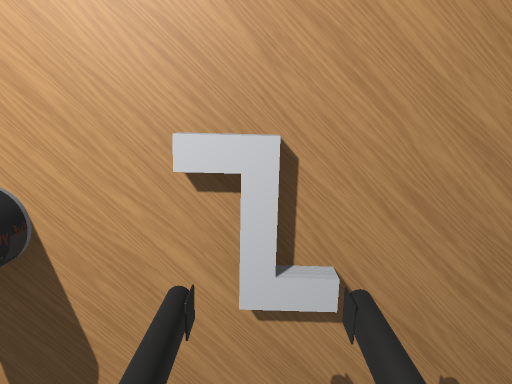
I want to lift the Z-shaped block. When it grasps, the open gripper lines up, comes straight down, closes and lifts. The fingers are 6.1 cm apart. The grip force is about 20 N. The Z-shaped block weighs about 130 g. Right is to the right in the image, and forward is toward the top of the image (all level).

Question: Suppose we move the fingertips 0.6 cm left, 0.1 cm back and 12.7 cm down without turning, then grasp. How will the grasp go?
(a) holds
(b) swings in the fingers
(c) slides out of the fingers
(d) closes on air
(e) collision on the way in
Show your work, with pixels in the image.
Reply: Open fingertips: (216, 219) and (296, 221)
Their height above the table: 1.1 cm
Way in: clear.
The fingers overlap it by 1.2 cm from their tips.
Width at the pads: 2.6 cm
Once gripped, the pads press on it head-on.
Weight: about 130 g
Center of mass: (258, 222), 0.2 cm horizontally from the middle of where it's gripped
The pads can hold that.
Answer: a
